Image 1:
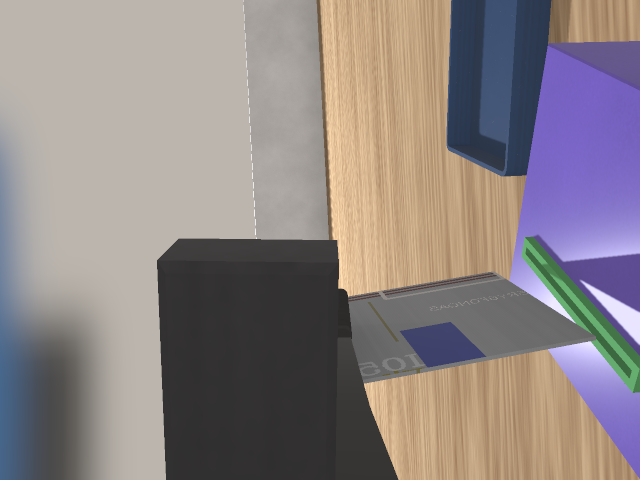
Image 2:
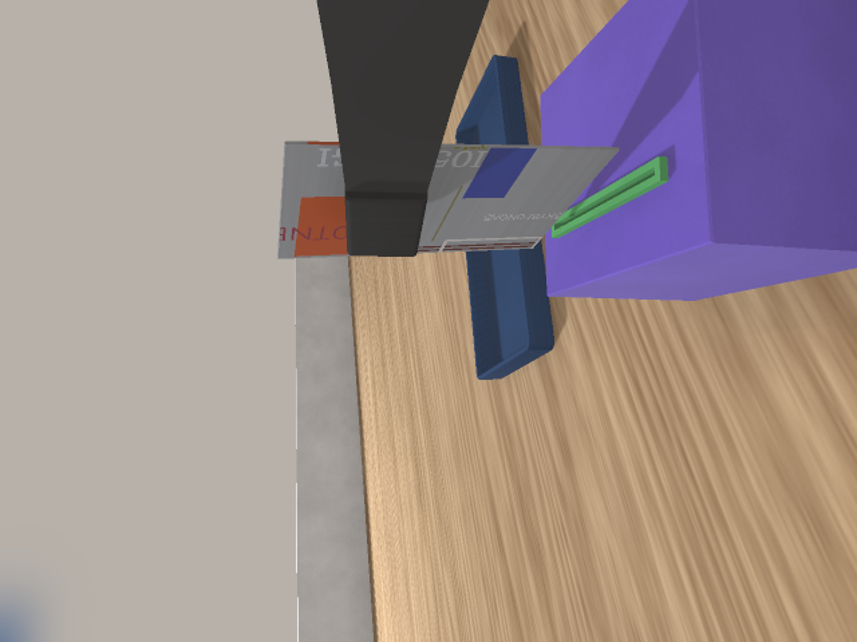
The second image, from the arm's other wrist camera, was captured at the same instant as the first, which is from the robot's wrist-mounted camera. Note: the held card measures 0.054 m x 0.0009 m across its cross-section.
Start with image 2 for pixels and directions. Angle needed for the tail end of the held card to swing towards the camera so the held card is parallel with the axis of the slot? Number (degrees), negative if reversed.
-4.2
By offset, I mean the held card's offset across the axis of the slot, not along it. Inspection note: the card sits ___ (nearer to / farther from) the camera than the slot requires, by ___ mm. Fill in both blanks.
Farther from, 2 mm
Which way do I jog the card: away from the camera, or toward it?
toward
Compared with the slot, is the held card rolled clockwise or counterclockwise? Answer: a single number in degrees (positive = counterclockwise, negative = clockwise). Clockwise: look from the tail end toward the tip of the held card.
15.4
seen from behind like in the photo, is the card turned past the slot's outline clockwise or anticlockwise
anticlockwise
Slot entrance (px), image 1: (570, 303)
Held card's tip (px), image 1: (537, 300)
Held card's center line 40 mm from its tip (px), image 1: (382, 328)
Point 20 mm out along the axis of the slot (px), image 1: (493, 308)
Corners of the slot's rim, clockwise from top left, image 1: (526, 247), (631, 370), (629, 378), (525, 254)
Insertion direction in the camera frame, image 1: [0.99, -0.05, 0.11]
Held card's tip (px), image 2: (570, 204)
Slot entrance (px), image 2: (596, 203)
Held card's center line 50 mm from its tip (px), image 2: (413, 207)
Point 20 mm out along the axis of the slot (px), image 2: (536, 199)
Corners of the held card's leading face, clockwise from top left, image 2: (616, 150), (617, 153), (534, 246), (534, 244)
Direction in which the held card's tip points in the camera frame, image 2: [0.95, -0.07, 0.30]
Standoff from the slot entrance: 7 mm
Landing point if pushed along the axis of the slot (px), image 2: (592, 206)
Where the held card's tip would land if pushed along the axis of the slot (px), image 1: (566, 298)
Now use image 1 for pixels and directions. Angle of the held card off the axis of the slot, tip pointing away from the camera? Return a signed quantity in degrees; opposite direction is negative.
-1.1
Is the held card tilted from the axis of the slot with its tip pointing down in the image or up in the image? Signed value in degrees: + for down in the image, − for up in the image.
-6.0
